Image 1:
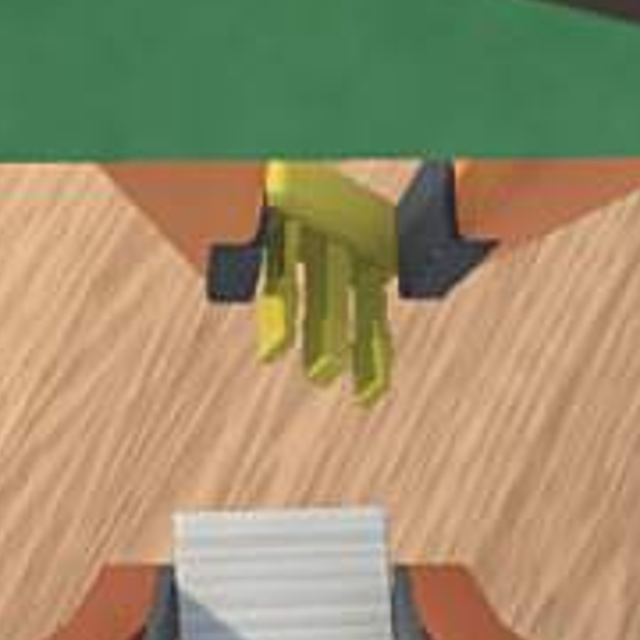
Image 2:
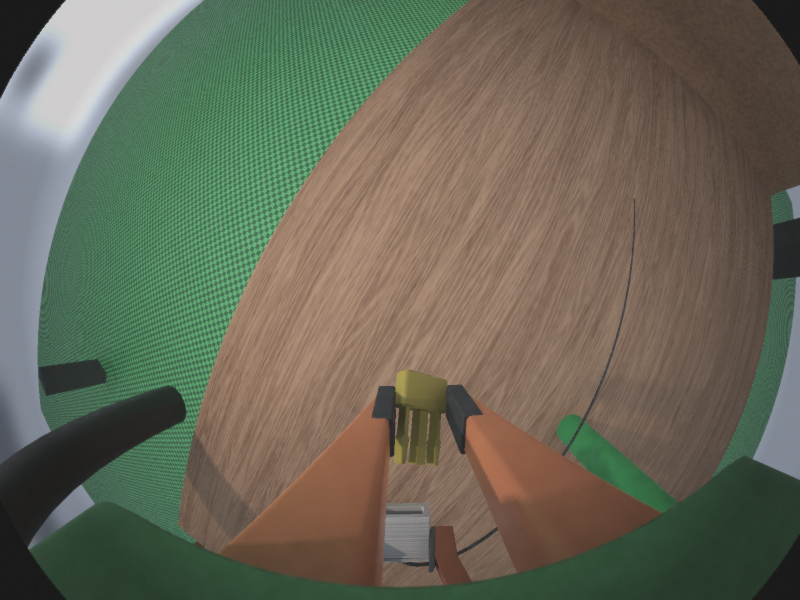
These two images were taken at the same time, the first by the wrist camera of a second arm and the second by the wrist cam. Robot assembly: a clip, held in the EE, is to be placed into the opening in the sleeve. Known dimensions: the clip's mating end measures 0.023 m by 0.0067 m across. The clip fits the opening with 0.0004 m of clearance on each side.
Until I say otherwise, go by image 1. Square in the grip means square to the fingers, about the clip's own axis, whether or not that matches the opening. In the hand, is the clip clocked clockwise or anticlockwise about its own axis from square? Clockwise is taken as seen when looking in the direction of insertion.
Anticlockwise
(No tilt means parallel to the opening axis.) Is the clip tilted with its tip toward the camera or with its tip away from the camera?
It's tilted 24° with its tip toward the camera.
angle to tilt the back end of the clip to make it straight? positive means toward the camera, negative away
+24°
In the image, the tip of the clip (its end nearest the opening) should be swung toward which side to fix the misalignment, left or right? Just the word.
right
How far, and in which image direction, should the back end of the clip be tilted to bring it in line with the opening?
3° to the left
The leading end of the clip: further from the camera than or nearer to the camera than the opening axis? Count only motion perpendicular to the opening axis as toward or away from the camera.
Further
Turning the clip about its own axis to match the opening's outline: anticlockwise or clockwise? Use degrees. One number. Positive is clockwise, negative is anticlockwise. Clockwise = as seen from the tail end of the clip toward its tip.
31
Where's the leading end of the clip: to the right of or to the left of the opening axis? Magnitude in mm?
Right, 8.2 mm
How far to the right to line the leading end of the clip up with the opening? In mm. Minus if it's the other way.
-8.2
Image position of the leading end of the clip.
[326, 374]
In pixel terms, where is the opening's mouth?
[278, 517]
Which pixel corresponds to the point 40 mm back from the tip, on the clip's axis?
[327, 204]
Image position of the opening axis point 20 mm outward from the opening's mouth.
[272, 383]
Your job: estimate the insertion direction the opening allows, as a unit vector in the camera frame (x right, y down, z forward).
[0.05, 0.94, -0.33]
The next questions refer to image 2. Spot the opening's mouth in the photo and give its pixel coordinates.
[398, 510]
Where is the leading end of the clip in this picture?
[416, 464]
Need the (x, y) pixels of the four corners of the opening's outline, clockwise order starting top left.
[373, 505], [423, 505], [424, 513], [372, 513]
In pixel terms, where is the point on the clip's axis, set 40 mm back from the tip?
[422, 384]
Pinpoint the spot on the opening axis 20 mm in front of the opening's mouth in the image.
[397, 475]
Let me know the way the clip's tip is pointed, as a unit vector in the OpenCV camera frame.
[-0.08, 0.85, -0.53]
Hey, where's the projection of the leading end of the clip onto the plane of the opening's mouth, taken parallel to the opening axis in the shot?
[416, 503]
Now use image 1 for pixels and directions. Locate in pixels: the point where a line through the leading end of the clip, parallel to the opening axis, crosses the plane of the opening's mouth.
[335, 522]
